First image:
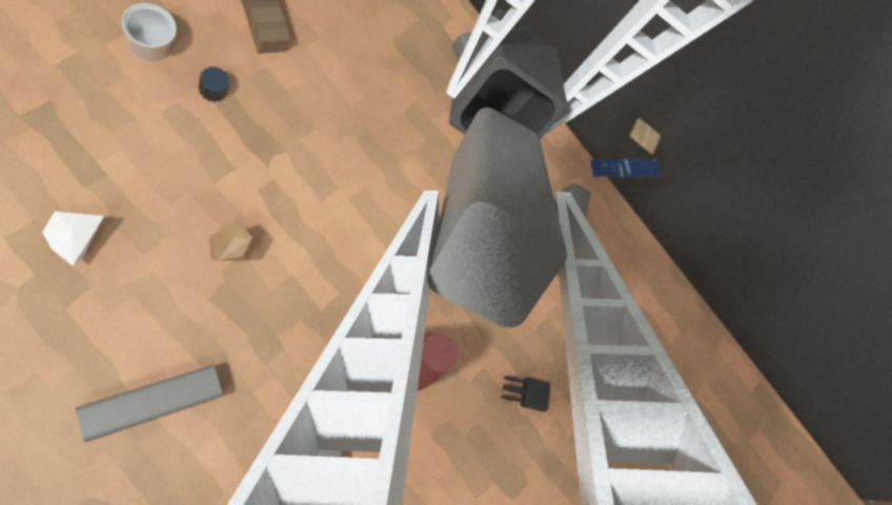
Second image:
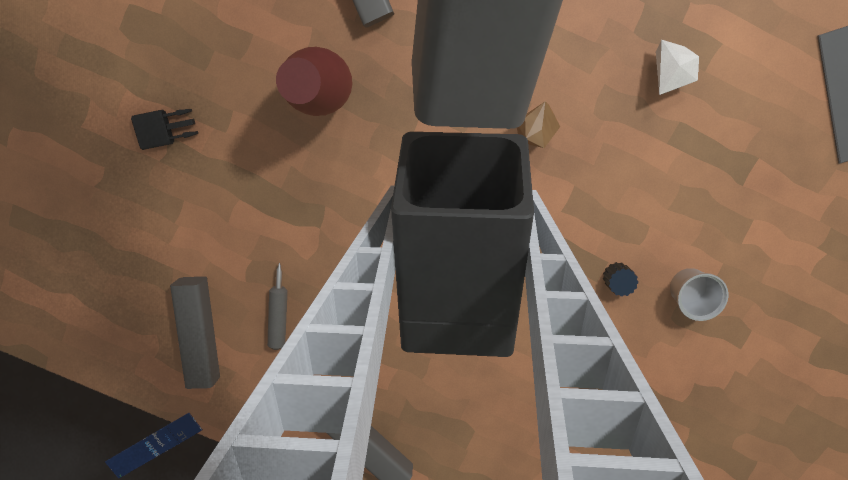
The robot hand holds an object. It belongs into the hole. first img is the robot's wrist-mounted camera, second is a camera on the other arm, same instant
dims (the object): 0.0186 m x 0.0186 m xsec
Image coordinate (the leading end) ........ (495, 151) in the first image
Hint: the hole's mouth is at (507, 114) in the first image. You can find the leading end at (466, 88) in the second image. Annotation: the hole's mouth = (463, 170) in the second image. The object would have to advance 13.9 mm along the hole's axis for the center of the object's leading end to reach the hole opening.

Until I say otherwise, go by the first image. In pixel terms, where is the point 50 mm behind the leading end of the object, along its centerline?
(495, 222)

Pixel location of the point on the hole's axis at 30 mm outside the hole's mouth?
(507, 169)

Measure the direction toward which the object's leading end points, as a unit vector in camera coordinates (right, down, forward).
[0.07, -0.41, 0.91]

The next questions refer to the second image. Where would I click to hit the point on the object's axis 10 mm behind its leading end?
(476, 39)

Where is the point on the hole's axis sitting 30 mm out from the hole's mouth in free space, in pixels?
(469, 8)

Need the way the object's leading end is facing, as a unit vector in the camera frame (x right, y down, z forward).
[-0.10, 0.56, 0.82]

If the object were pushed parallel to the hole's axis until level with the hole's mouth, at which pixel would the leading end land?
(464, 153)

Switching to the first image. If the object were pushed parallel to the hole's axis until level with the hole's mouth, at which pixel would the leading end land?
(496, 127)

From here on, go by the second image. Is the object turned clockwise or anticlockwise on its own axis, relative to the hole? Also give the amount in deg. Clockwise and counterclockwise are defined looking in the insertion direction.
Anticlockwise, 7 degrees

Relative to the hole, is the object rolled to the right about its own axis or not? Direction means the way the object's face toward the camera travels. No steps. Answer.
Yes

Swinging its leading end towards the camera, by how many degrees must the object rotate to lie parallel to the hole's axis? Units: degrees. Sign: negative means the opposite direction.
+11

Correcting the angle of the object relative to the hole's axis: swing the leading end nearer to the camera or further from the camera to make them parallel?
Nearer

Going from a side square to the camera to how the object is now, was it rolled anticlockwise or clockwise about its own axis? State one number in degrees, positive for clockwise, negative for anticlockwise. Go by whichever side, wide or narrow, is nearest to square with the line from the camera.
-13

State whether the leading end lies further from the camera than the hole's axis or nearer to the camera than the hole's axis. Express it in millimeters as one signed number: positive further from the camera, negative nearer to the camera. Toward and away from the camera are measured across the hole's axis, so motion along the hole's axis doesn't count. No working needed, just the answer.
+5

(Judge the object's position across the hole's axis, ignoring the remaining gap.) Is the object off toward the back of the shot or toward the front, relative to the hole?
Toward the back

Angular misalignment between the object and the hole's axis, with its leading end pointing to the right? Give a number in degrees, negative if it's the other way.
-7

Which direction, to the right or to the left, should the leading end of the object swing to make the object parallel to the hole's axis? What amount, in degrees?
Right, 7 degrees

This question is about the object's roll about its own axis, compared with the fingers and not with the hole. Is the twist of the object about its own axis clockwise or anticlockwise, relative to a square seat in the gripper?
Clockwise
